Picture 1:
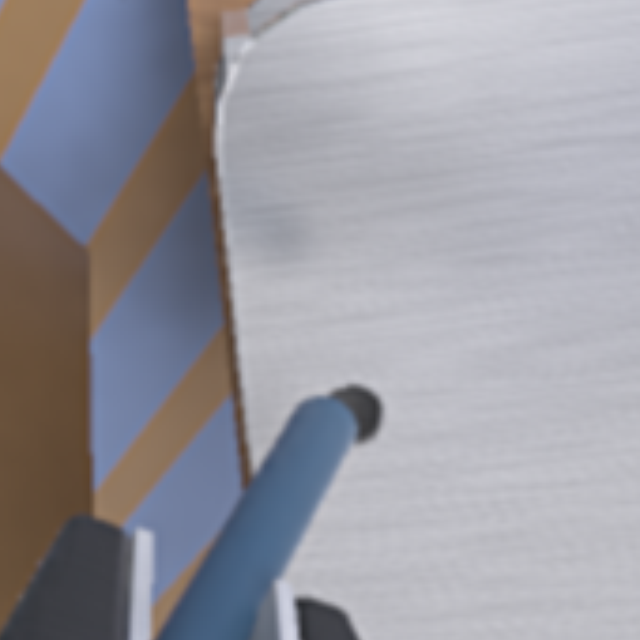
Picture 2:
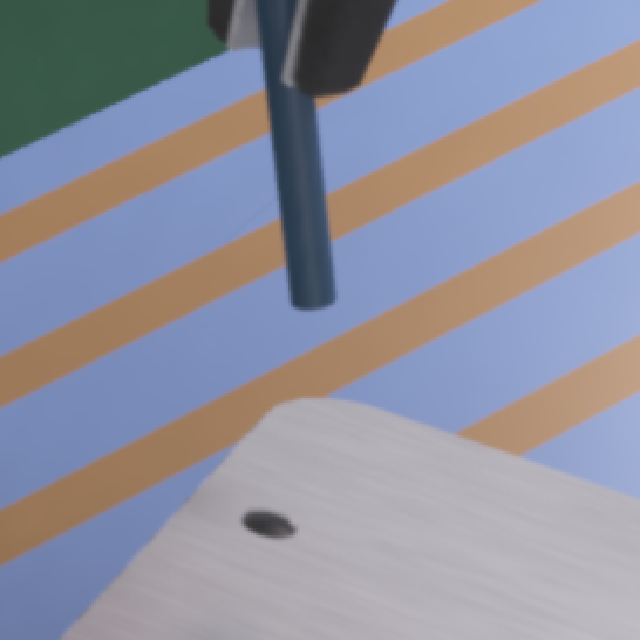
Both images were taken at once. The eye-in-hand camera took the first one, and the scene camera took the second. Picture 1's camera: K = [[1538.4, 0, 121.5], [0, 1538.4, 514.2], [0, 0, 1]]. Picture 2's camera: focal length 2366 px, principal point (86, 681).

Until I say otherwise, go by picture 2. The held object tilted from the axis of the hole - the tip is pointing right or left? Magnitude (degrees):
right, 19°
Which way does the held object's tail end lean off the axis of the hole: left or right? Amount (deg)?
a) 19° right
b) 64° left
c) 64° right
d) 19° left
d
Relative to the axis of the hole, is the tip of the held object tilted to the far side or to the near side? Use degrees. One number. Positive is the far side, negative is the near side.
-2
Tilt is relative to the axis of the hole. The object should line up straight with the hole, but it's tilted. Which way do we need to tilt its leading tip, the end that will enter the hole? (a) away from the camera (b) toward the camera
a
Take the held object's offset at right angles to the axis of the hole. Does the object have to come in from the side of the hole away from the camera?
Yes
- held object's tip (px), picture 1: (324, 424)
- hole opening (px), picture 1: (351, 418)
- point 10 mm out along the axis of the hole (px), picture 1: (359, 453)
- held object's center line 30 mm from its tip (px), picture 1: (233, 586)
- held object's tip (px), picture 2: (313, 303)
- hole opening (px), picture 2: (268, 522)
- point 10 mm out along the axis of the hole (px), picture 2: (283, 464)
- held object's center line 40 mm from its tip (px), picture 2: (283, 31)
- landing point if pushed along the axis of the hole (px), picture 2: (269, 478)
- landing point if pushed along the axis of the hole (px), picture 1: (305, 320)
